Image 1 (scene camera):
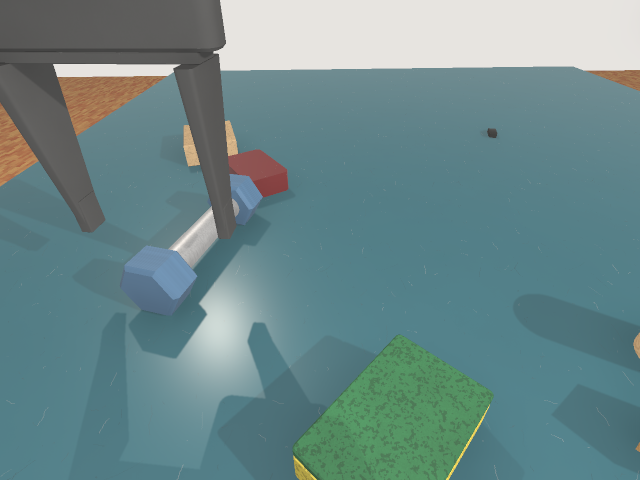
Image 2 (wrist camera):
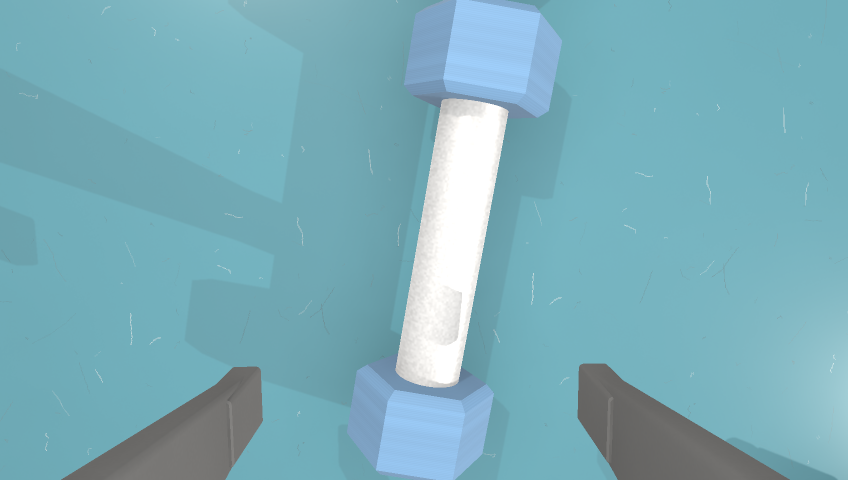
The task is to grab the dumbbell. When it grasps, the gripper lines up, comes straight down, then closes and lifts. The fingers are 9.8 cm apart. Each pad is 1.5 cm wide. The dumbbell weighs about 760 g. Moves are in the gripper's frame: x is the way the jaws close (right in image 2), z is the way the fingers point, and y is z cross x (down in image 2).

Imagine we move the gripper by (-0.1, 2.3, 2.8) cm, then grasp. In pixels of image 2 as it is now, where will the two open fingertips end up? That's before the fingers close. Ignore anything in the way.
(285, 423) and (551, 421)

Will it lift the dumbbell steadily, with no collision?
No
